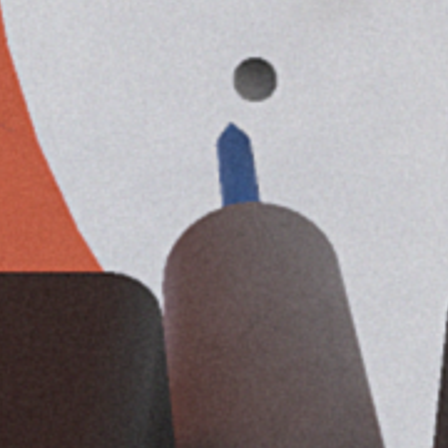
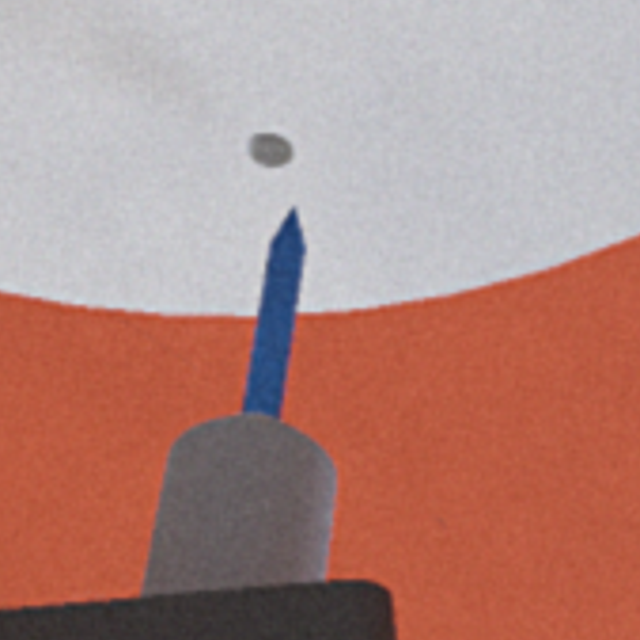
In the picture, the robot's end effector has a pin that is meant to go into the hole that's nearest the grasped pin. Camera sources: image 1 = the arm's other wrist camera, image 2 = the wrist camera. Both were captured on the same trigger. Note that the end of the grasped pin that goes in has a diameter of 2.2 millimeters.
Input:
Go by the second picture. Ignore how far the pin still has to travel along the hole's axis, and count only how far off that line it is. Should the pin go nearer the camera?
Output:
Yes
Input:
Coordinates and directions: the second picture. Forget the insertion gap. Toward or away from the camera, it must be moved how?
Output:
Toward the camera
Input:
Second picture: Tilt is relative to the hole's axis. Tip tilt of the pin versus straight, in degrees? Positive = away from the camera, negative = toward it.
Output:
+6°
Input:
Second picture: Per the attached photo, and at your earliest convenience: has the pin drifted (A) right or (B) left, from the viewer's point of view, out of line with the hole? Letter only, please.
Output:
A
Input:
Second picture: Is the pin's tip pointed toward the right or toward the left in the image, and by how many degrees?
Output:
Toward the left, 2°
